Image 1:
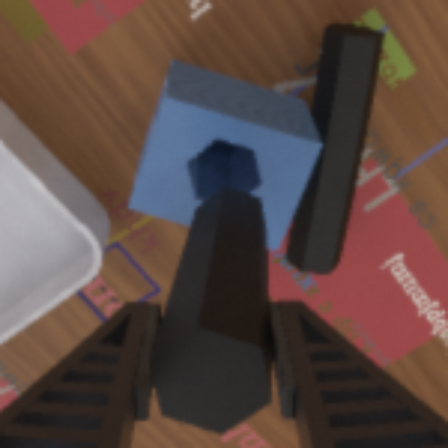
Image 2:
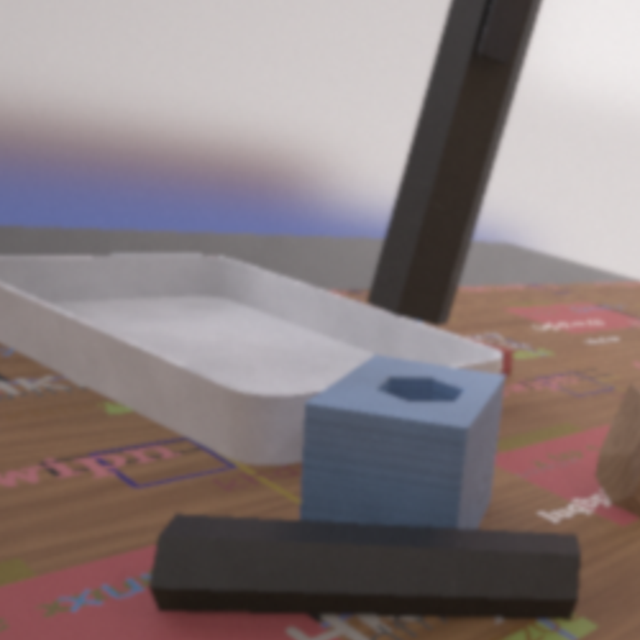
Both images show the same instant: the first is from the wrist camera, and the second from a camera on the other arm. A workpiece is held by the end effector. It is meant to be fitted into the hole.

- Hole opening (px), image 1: [224, 174]
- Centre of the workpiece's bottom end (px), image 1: [231, 220]
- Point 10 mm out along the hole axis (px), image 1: [225, 189]
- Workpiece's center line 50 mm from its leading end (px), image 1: [222, 291]
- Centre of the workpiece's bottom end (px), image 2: [408, 313]
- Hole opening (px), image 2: [421, 388]
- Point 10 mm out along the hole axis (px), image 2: [424, 352]
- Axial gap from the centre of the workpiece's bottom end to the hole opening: 20.4 mm
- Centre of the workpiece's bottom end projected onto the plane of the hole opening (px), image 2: [402, 388]
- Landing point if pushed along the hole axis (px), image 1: [229, 189]
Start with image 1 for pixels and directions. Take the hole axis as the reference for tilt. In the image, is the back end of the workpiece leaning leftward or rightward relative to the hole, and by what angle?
Leftward, 3.2°
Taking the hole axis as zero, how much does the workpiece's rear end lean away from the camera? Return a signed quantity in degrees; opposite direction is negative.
-11.0
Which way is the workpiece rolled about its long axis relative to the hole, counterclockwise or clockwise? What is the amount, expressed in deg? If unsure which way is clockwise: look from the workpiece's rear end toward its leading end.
Clockwise, 0.8°
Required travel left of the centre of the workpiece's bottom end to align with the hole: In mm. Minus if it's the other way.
+1.2
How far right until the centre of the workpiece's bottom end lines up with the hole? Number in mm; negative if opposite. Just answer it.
-1.2
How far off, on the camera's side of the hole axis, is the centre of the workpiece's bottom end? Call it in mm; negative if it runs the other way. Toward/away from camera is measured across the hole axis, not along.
-4.9
